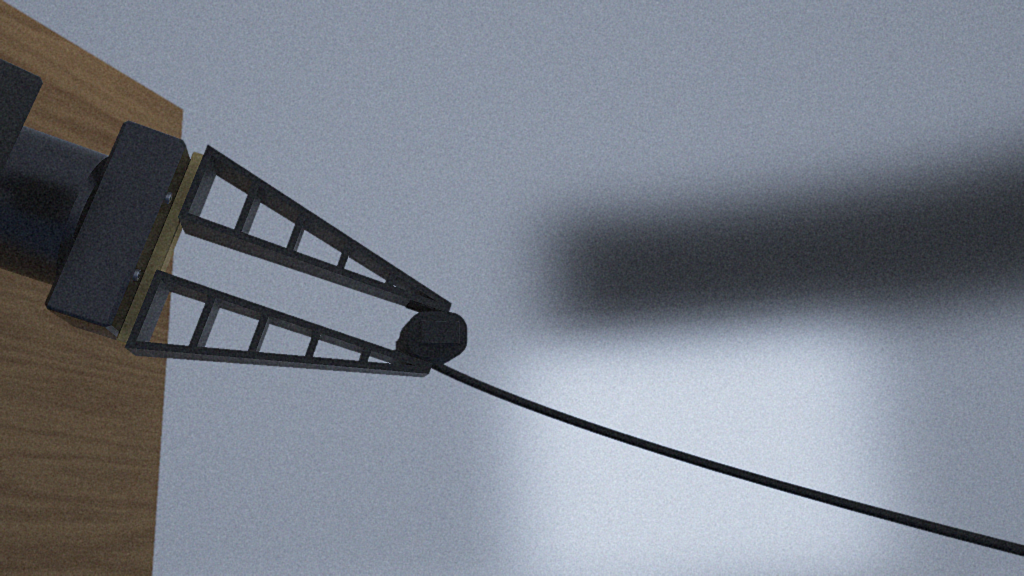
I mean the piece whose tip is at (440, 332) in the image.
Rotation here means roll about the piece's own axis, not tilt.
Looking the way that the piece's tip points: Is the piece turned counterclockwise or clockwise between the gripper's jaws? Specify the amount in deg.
18 deg clockwise

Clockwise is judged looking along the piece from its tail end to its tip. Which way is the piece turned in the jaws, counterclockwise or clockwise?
Clockwise
